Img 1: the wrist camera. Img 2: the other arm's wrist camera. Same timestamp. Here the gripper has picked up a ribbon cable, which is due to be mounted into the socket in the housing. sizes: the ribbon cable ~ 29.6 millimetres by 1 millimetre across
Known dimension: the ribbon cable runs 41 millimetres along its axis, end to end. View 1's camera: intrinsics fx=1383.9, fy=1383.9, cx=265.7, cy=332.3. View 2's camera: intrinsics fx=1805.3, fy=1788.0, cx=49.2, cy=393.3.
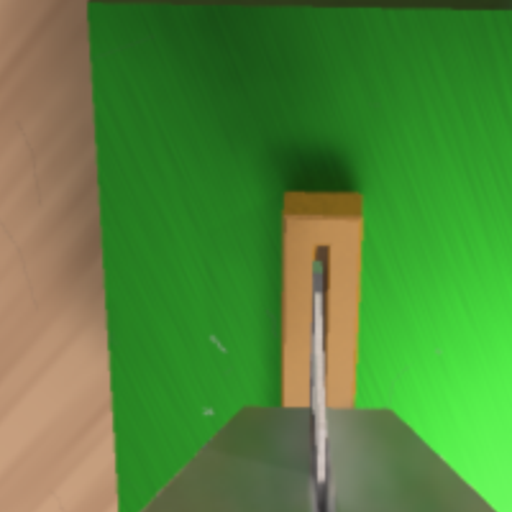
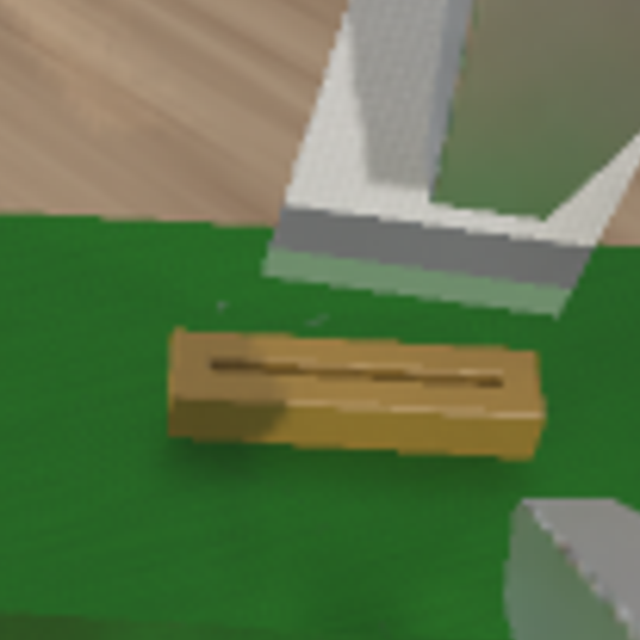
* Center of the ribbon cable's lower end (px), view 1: (314, 380)
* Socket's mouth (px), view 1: (319, 355)
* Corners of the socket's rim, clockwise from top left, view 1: (315, 246), (328, 247), (322, 454), (310, 454)
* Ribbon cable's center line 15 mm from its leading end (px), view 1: (315, 440)
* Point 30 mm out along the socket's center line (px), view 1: (313, 499)
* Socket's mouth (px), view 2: (355, 371)
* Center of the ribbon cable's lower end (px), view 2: (410, 291)
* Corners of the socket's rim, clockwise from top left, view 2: (210, 357), (501, 374), (503, 385), (209, 368)
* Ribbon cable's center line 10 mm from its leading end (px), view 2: (440, 223)
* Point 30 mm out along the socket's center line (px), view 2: (401, 158)
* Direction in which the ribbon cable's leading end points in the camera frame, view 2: [-0.12, 0.61, 0.79]
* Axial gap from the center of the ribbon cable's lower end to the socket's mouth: 12 mm
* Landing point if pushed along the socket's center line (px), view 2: (392, 370)
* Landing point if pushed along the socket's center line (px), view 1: (316, 329)

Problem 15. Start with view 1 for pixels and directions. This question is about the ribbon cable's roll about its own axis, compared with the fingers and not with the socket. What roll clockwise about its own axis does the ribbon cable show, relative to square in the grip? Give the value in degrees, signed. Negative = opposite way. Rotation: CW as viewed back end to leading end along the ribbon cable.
0

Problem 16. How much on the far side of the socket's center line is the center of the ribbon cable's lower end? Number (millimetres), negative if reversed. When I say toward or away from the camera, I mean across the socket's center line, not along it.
-4

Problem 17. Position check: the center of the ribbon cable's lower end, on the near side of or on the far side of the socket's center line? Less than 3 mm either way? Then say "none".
Near side

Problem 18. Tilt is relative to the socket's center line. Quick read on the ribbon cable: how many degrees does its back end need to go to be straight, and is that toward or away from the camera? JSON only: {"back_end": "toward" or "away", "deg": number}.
{"back_end": "away", "deg": 7}

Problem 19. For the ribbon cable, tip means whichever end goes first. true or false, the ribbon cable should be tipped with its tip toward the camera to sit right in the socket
true

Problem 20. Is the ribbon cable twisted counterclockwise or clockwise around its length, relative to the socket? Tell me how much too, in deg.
0°

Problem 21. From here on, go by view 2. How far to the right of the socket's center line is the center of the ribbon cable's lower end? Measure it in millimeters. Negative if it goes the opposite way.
+4

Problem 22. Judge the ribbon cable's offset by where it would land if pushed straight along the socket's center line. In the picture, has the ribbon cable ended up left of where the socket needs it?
No
